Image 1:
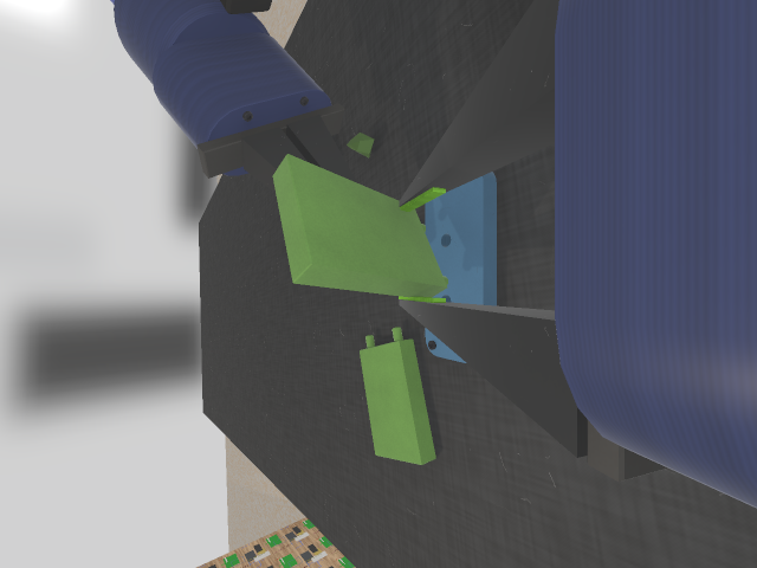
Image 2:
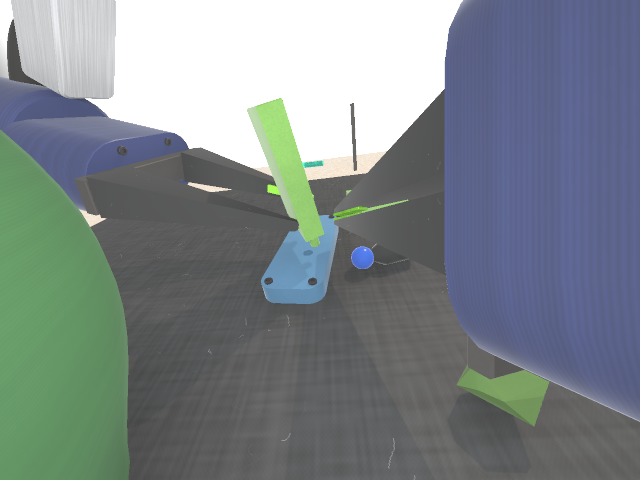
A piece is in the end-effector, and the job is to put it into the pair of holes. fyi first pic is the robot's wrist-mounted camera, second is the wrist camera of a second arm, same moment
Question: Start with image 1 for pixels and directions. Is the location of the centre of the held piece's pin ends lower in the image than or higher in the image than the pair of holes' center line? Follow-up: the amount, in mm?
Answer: 7.4 mm higher

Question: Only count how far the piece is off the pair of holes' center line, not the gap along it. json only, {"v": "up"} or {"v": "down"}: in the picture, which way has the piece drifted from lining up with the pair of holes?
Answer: {"v": "up"}

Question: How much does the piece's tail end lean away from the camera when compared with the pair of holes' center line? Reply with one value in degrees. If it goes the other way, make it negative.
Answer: -7

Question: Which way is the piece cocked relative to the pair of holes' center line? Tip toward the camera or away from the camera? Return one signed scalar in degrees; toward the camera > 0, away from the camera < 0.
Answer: -7

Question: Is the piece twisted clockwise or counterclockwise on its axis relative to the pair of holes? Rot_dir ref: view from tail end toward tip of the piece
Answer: counterclockwise

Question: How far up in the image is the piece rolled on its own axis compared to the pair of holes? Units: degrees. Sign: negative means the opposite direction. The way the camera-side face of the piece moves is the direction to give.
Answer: 30

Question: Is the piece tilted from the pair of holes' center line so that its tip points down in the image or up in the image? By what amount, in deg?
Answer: 7° down

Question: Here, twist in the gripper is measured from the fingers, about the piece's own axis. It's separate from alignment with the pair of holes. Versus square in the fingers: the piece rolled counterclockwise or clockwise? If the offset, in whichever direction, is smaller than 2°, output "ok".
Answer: counterclockwise

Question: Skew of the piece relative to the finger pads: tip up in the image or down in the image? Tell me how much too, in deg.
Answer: 6° down
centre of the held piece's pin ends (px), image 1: [432, 254]
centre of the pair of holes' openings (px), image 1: [445, 270]
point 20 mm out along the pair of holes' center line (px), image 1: [416, 269]
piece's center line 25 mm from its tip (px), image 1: [397, 245]
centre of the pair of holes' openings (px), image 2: [312, 240]
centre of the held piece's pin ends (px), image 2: [307, 234]
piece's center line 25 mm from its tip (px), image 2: [295, 200]
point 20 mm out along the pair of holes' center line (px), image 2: [308, 214]
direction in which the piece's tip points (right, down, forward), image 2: [0.26, 0.80, 0.54]
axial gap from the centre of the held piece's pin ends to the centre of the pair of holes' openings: 9.6 mm
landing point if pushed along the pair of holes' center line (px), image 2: [310, 246]
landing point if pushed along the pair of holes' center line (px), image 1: [446, 256]

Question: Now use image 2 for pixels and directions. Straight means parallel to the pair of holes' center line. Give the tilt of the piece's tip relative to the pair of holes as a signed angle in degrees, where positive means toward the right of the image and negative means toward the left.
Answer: +9°

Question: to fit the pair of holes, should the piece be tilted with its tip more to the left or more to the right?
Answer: left

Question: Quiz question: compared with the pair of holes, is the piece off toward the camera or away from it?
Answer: Toward it

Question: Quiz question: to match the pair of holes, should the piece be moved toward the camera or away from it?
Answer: Away from it
